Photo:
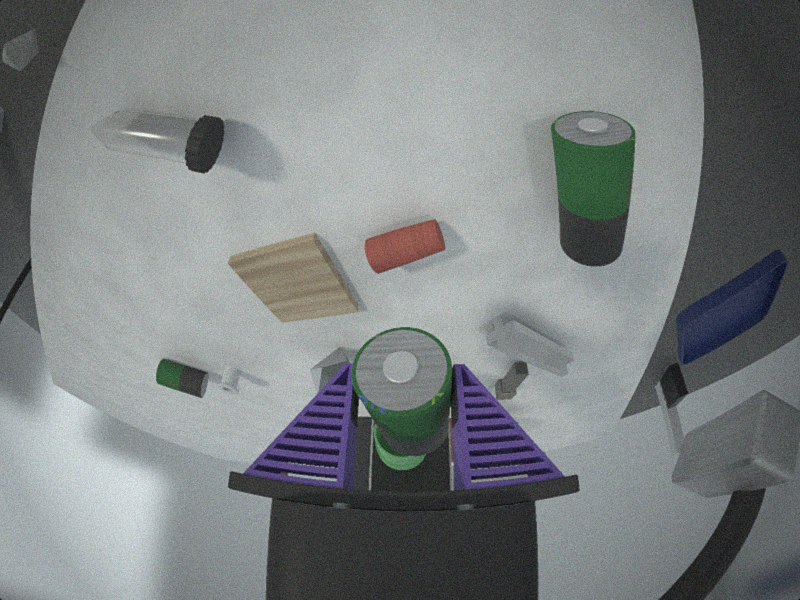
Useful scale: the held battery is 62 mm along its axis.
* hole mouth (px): [402, 431]
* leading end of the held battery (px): [415, 424]
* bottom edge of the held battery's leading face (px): [416, 456]
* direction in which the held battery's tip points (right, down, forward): [0.12, 0.65, 0.75]
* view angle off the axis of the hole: 13 deg
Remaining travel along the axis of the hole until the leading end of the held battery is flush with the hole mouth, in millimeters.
Can't tell exactly when looking along the axis: about 45 to 67 mm. A side view would settle it.
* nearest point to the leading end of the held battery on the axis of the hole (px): [401, 409]
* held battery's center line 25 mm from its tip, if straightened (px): [417, 410]
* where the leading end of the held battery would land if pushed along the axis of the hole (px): [412, 443]
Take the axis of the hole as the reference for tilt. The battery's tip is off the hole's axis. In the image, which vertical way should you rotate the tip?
Up
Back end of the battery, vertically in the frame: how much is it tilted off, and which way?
4°, up
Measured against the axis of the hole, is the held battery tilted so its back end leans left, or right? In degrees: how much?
6 deg left
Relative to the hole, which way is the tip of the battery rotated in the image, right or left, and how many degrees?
Right, 6 degrees
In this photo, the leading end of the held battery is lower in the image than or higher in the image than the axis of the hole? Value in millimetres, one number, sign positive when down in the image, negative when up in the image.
8.1
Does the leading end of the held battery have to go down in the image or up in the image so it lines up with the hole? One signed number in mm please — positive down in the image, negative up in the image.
-8.1
